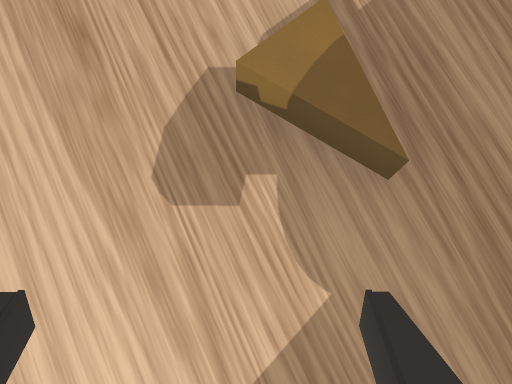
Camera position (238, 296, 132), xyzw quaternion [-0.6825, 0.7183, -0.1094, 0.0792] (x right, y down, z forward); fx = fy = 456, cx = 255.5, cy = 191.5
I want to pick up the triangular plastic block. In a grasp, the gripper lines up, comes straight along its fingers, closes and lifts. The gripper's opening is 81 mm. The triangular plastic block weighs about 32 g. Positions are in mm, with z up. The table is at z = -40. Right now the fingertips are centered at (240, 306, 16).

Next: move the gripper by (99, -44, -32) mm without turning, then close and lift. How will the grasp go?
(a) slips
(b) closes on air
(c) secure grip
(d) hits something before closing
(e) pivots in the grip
a
